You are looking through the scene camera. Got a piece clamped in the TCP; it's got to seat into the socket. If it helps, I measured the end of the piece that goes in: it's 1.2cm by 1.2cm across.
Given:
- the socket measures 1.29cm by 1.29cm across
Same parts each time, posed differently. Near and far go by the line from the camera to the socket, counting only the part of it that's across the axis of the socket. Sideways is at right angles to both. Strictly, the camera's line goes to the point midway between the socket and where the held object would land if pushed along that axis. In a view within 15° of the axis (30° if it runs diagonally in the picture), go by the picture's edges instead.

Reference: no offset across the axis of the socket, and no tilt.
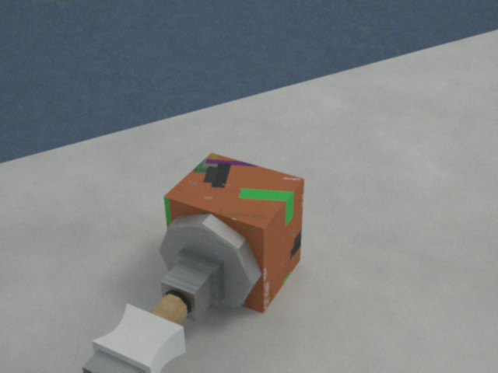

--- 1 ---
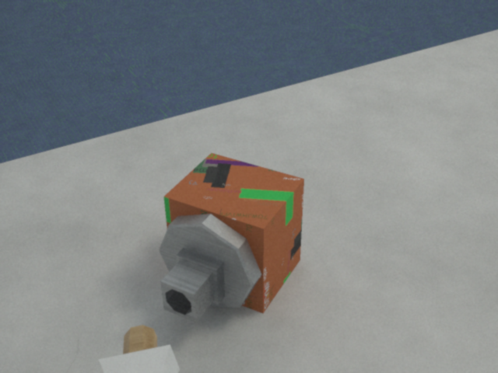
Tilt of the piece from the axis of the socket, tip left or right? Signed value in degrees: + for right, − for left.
-30
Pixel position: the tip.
x=140, y=335
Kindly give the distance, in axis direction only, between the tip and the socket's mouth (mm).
24.2 mm

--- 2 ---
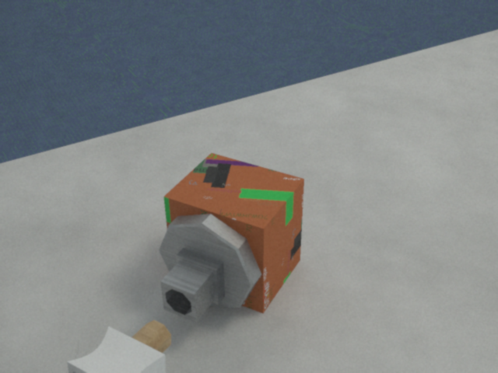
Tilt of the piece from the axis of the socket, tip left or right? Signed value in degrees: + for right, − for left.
5
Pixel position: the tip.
x=159, y=333
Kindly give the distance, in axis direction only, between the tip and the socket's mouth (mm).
18.1 mm

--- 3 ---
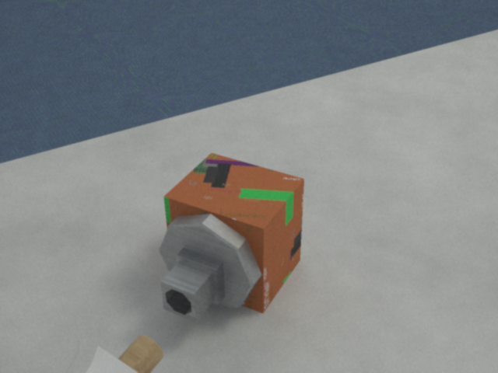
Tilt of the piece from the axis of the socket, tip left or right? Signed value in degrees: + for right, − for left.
1
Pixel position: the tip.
x=151, y=345
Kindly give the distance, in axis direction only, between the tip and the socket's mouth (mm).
24.3 mm
